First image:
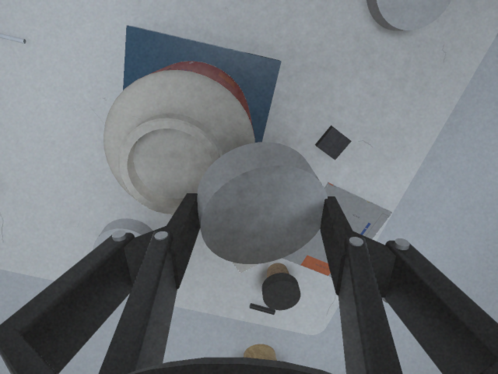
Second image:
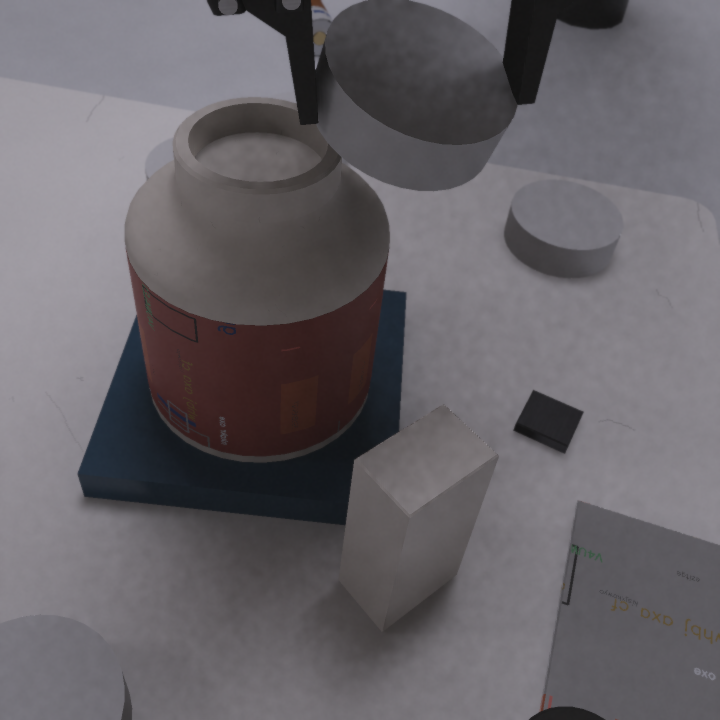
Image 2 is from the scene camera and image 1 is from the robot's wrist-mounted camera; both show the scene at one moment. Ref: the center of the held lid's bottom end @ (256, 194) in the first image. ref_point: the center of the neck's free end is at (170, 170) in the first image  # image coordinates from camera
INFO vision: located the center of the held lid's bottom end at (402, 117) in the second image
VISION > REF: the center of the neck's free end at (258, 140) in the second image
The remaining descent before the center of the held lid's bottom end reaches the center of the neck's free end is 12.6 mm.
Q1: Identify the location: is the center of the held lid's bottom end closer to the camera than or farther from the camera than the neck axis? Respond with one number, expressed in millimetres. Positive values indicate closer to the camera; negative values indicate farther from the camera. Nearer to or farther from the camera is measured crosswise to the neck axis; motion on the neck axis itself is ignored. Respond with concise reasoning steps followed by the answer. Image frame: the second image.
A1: The second image: leading end at (402, 117), neck at (258, 140)
The first image: leading end at (256, 194), neck at (170, 170)
Let g be the gap along the axis, d the offset away from the second image's camera, and s the offset to the right in the second image
s ≈ 43.0 mm
In the second image it looks 7.4 mm out along the axis: 0.84 g + 0.54 d - 0.05 s = 7.4
In the first image it looks -6.9 mm out along the axis: 0.41 g - 0.85 d - 0.32 s = -6.9
Solving: g = 12.6 mm, d = -2.0 mm
Final answer: +2.0
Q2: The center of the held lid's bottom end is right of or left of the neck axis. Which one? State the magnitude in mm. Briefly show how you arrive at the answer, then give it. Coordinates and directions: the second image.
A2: Leading end at (402, 117), neck at (258, 140)
Gap along the axis ≈ 12.6 mm
Pushed straight on, it lands at (397, 153)
Its miss has a component of 139.6 px right
Scale that way ≈ 3.25 px/mm
Offset = 139.6 / 3.25 = 43.0 mm
Final answer: right, 43.0 mm
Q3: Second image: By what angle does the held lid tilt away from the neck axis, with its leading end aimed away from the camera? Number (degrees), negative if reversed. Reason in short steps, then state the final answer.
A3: Leading end at (402, 117)
10 mm back along its center line: (413, 91)
If it were straight, that would be at (406, 86)
The difference has a component of 3.4 px closer to the camera
At about 1.81 px/mm, that's 3.4 / 1.81 = 1.9 mm
Its tail end leans asin(1.9 / 10) = 11° that way, so its leading end points farther from the camera
Final answer: +11
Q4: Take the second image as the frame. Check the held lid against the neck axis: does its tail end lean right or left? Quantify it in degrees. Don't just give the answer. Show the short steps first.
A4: Leading end at (402, 117)
10 mm back along its center line: (413, 91)
If it were straight, that would be at (406, 86)
The difference has a component of 7.0 px right
At about 3.46 px/mm, that's 7.0 / 3.46 = 2.0 mm
Its tail end leans asin(2.0 / 10) = 12° that way, so its leading end points left
Final answer: right, 12°
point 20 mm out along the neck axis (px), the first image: (162, 187)
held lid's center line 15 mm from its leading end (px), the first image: (264, 214)
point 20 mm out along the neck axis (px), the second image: (257, 80)
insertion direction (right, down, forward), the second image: [-0.08, 0.67, 0.74]
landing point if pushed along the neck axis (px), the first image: (254, 183)
